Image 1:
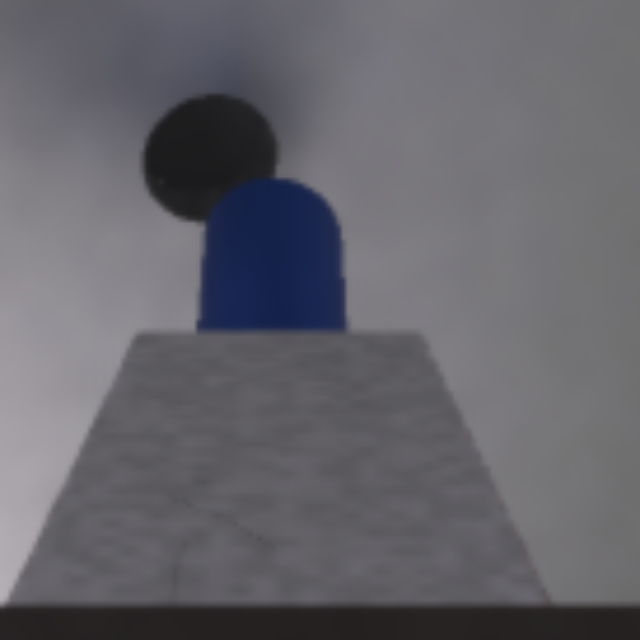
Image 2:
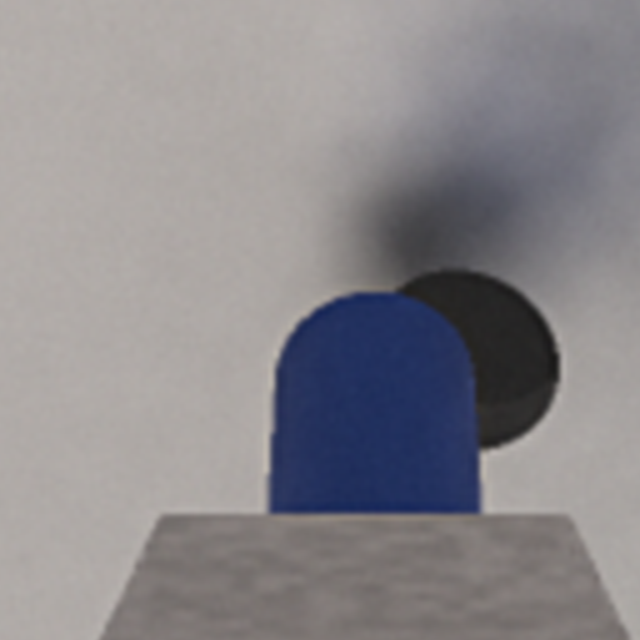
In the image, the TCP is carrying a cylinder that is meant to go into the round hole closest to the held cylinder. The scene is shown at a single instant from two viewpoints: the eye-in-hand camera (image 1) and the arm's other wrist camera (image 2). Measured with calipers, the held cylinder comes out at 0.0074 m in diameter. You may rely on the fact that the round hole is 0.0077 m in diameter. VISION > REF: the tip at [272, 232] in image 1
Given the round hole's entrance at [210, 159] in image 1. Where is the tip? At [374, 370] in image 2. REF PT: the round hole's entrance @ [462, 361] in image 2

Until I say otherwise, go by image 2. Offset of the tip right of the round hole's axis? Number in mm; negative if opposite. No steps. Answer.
-3.0

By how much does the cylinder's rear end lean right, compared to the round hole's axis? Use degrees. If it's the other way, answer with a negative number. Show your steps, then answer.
Tip at [374, 370]
10 mm back along its center line: [374, 506]
If it were straight, that would be at [318, 503]
The difference has a component of 53.9 px right
At about 29.19 px/mm, that's 53.9 / 29.19 = 1.8 mm
Its rear end leans asin(1.8 / 10) = 10° that way, so its tip points left
Answer: +10

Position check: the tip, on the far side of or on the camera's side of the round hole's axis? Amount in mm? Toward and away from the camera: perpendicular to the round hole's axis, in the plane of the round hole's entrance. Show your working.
Image 2: tip at [374, 370], round hole at [462, 361]
Image 1: tip at [272, 232], round hole at [210, 159]
Let g be the gap along the axis, d the offset away from image 2's camera, and s the offset to the right in image 2
s ≈ -3.0 mm
In image 2 it looks 1.5 mm out along the axis: 0.47 g + 0.88 d + 0.02 s = 1.5
In image 1 it looks 4.8 mm out along the axis: 0.45 g - 0.7 d - 0.55 s = 4.8
Solving: g = 5.3 mm, d = -1.1 mm
Answer: camera's side, 1.1 mm
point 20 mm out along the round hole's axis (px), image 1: [280, 342]
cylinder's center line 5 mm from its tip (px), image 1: [272, 277]
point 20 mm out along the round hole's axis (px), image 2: [363, 637]
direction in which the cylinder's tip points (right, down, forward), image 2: [0.00, -0.24, 0.97]
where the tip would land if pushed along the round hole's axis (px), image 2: [400, 307]
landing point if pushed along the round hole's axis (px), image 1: [254, 188]

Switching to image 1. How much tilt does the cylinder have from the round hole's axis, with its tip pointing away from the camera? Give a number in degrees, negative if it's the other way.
+4
